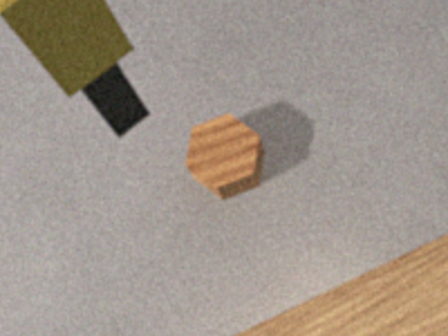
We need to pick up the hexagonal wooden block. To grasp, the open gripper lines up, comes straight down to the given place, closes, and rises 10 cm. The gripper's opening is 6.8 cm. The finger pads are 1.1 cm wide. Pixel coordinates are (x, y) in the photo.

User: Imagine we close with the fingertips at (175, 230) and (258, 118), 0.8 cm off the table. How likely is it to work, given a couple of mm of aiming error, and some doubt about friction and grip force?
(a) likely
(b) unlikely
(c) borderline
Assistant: a
